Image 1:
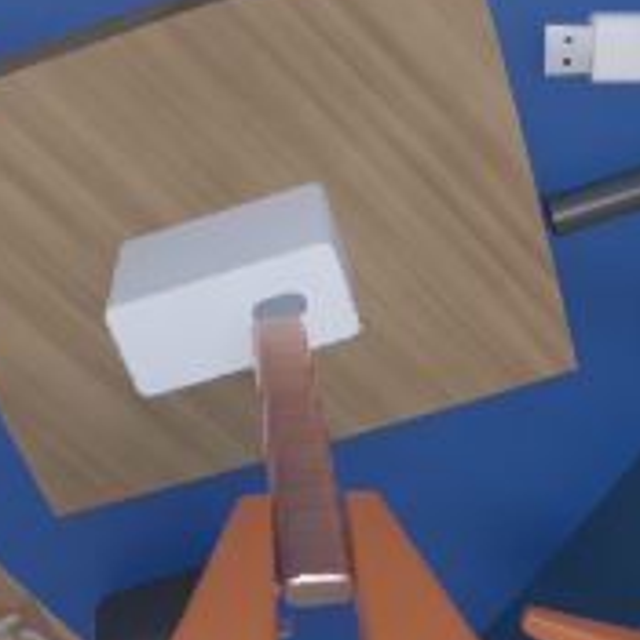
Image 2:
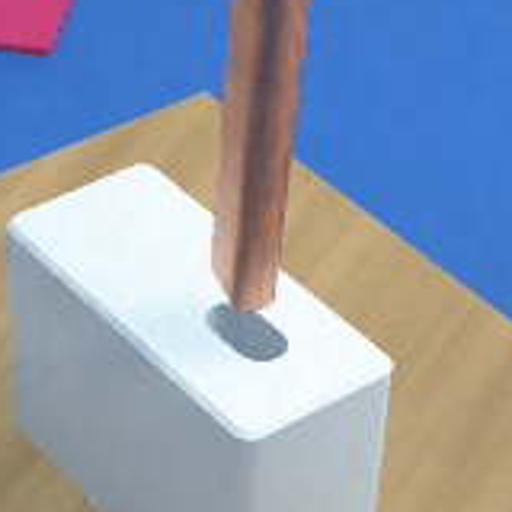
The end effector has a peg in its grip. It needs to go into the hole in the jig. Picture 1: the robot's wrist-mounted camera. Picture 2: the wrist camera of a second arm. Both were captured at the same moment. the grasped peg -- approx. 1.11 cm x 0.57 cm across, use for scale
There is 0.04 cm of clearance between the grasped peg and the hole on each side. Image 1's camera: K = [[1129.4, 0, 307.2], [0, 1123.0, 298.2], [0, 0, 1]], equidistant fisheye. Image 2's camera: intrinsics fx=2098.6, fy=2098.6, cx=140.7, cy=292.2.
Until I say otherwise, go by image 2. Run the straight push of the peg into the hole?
No. Swing the peg's back end 2° to the far side, pivoting on its tip. Roll it 17° counterclockwise, as seen from its back end. Shift the peg 0.8 mm right. Then push it straight in.
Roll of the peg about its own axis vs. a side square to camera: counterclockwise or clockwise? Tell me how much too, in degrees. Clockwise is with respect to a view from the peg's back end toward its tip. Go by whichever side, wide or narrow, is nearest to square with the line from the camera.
counterclockwise, 25°
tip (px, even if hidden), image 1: (278, 329)
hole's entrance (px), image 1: (279, 309)
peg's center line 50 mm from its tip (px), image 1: (300, 473)
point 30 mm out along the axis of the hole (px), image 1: (284, 386)
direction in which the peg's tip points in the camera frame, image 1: [-0.10, -0.45, 0.89]
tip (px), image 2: (242, 282)
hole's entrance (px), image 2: (246, 331)
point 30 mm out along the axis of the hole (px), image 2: (258, 120)
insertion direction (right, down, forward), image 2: [-0.01, 0.78, 0.63]
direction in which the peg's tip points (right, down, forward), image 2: [-0.04, 0.75, 0.66]
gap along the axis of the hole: 7.1 mm
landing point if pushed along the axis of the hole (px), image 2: (239, 329)
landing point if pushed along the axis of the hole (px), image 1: (277, 312)
